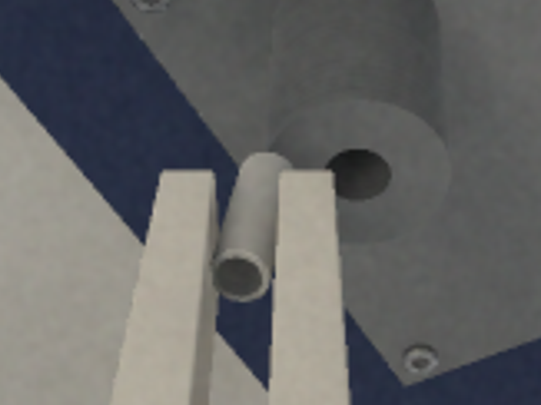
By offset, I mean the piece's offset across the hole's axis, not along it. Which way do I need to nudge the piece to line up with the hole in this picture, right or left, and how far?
Right, 10.2 mm
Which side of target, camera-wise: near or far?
Near.
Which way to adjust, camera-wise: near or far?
Far.
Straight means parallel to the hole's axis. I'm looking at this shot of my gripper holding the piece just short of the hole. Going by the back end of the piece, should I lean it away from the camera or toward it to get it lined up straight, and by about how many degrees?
Away from the camera, 8°
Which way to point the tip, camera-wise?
Toward the camera.
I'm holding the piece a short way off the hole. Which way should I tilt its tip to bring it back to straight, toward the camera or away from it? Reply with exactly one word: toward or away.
toward
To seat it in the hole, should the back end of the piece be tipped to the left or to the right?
right
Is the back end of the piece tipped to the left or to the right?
left
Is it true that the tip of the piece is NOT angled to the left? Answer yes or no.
yes
